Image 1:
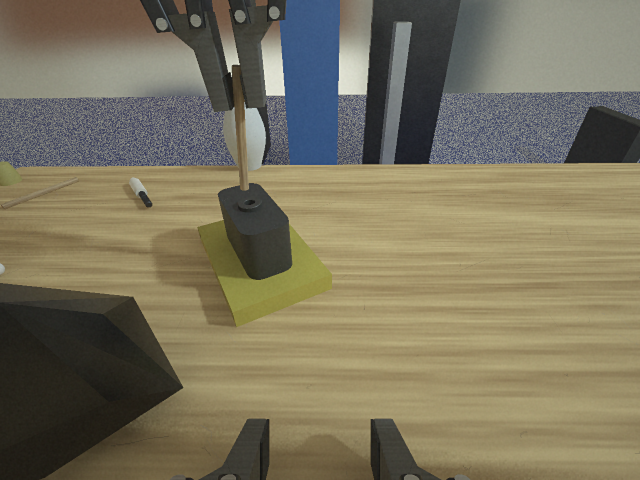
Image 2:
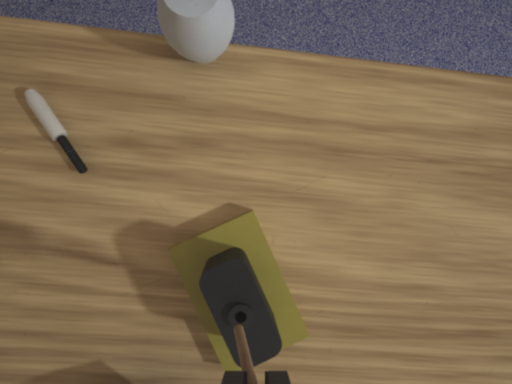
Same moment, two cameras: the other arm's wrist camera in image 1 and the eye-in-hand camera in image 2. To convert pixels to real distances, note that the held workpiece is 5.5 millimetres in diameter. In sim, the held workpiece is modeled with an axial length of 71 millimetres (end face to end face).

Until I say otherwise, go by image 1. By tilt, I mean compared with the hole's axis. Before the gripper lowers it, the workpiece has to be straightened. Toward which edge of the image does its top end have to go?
Left
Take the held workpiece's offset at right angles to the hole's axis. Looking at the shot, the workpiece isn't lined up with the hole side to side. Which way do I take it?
Right
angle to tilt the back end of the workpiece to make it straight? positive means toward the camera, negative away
-4°
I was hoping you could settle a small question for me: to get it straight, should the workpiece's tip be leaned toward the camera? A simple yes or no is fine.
Yes
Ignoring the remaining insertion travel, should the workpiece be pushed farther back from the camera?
Yes.
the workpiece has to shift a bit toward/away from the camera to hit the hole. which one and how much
away, 1.6 mm
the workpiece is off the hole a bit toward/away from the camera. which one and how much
toward, 1.6 mm
